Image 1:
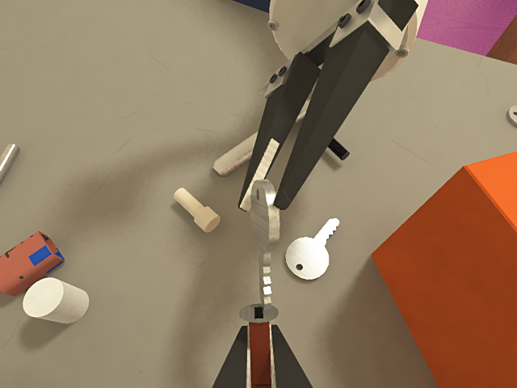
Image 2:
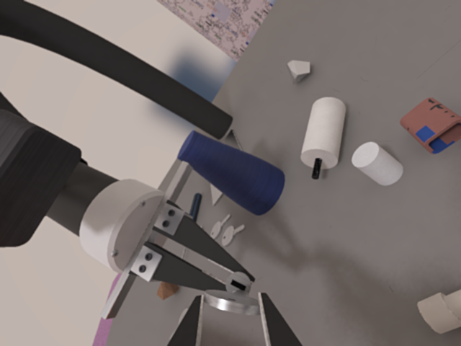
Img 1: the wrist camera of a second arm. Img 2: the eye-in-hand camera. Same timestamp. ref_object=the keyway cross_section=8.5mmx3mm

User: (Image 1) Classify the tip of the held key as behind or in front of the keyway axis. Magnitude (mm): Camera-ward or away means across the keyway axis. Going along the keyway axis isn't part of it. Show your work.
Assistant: Tip at [266, 308], keyway at [258, 312]
Gap along the axis ≈ 0.2 mm
Pushed straight in, it lands at [266, 308]
Its miss has a component of 3.7 px away from the viewer
Scale that way ≈ 1.33 px/mm
Offset = 3.7 / 1.33 = 2.8 mm
So: Behind, 2.8 mm
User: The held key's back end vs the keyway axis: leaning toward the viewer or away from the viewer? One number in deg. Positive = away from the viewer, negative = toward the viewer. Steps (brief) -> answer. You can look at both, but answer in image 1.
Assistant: If it were straight, the held key would be seen about 64° from end-on
It's seen about 63° from end-on
Its back end leans 64 - 63 = 1° toward the viewer, so its tip points away from the viewer
So: -1
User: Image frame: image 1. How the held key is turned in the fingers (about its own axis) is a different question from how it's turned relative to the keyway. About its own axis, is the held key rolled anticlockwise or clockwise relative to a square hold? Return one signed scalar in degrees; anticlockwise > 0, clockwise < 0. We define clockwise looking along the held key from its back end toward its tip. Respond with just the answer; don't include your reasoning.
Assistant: -14
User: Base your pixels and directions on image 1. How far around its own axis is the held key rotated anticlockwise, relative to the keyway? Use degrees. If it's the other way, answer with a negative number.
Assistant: +14
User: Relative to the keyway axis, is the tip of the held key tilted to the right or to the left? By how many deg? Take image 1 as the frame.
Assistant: 0 degrees
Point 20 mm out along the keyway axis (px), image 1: [256, 256]
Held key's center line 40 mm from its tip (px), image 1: [262, 197]
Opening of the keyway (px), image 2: [238, 285]
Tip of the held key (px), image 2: [240, 292]
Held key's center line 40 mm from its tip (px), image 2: [231, 303]
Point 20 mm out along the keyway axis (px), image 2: [234, 289]
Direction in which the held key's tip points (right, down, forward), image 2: [0.13, 0.32, 0.94]
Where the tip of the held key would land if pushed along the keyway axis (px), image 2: [240, 292]
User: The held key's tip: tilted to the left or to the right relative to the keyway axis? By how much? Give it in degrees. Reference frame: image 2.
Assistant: Right, 1 degree
